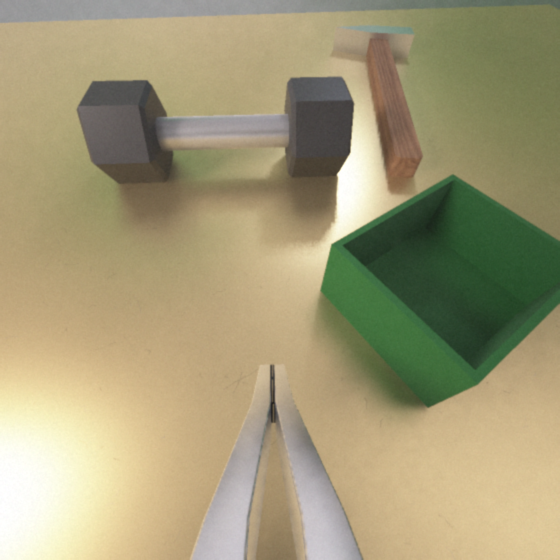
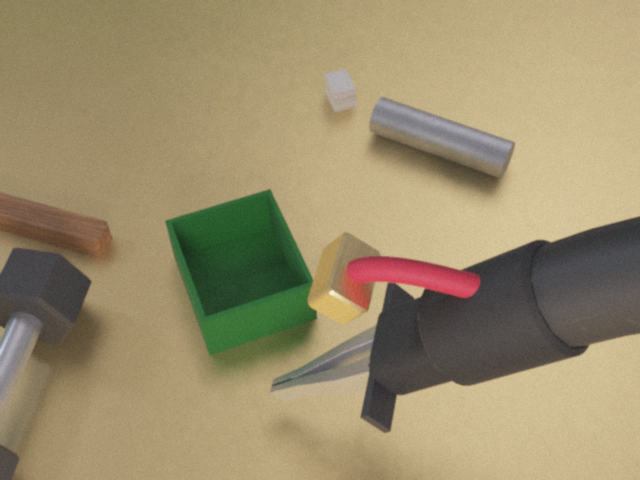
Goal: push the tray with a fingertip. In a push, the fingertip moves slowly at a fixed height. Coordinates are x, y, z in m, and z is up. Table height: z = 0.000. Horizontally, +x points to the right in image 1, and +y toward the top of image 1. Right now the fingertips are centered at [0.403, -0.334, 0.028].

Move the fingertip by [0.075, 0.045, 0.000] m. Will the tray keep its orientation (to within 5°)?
Yes.
